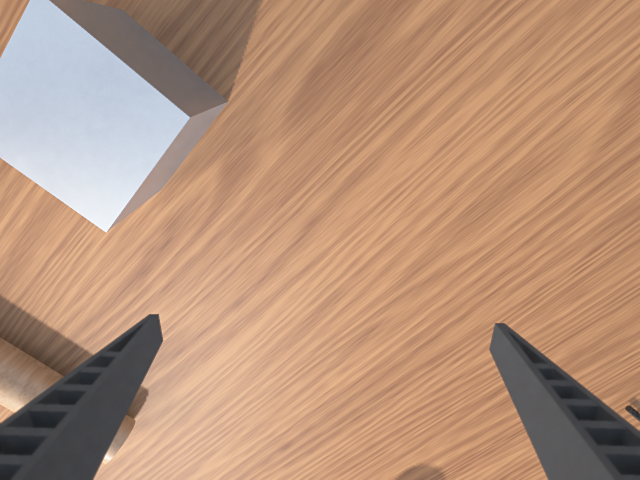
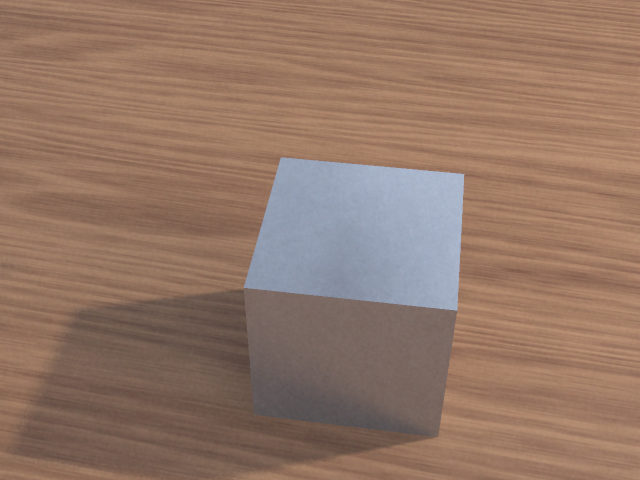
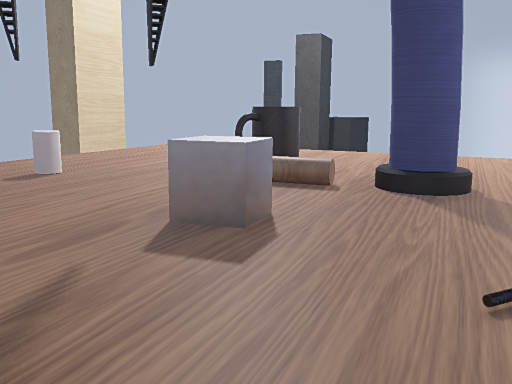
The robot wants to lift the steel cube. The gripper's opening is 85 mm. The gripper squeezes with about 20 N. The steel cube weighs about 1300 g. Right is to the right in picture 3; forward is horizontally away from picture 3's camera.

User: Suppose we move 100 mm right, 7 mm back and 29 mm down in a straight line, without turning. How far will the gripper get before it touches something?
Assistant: All the way
